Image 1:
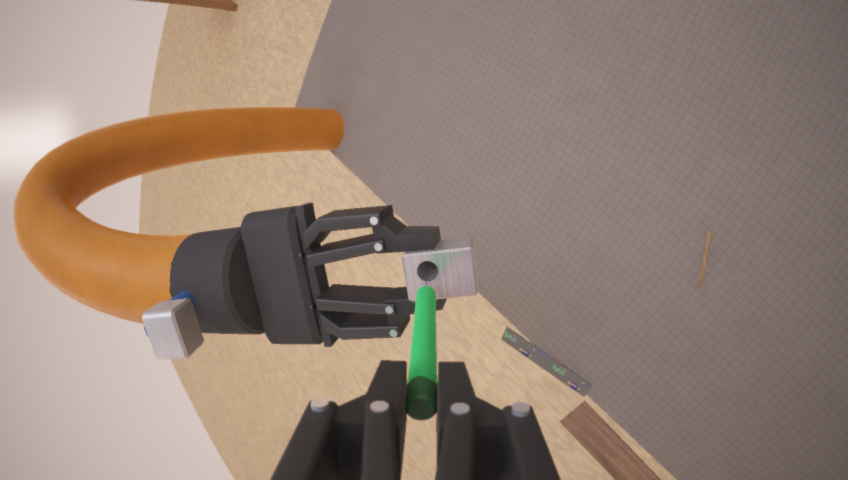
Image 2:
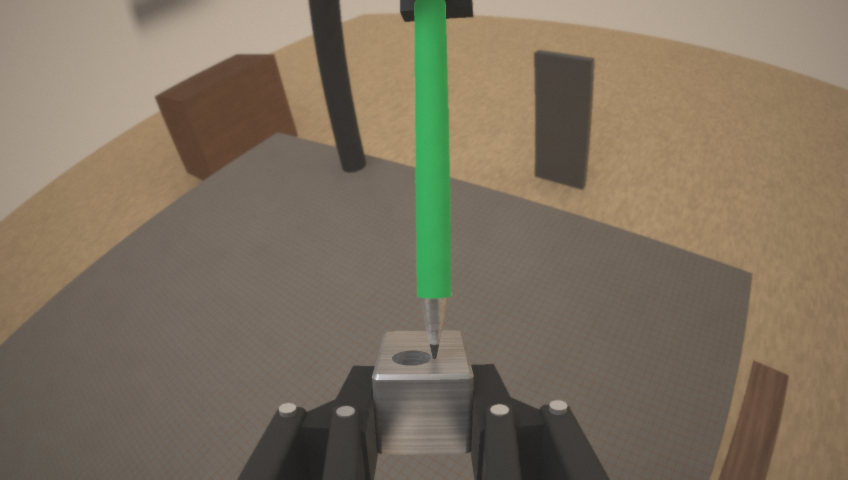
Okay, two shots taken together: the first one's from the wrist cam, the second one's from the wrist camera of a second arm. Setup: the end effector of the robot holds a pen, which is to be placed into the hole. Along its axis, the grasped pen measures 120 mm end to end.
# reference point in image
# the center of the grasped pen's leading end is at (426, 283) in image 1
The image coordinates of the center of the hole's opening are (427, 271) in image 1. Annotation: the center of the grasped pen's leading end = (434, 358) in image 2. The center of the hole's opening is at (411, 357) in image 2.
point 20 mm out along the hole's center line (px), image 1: (423, 283)
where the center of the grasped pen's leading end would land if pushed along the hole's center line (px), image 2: (434, 359)
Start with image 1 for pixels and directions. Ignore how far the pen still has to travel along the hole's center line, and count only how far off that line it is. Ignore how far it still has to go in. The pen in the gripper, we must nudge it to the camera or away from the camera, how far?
To the camera, 7 mm.
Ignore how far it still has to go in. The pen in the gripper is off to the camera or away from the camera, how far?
Away from the camera, 7 mm.
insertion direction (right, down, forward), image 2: [0.02, 0.99, 0.11]
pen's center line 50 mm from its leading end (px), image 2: (433, 185)
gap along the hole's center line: 0 mm
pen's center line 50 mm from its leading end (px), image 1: (425, 318)
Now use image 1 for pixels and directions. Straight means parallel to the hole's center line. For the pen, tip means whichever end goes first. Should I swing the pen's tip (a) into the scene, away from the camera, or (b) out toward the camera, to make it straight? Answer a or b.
b
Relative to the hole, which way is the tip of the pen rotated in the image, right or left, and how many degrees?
Left, 5 degrees
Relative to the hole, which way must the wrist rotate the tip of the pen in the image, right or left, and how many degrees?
Right, 5 degrees
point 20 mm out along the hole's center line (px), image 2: (410, 292)
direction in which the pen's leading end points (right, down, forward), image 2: [0.01, 1.00, 0.01]
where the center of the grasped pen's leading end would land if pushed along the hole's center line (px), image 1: (426, 283)
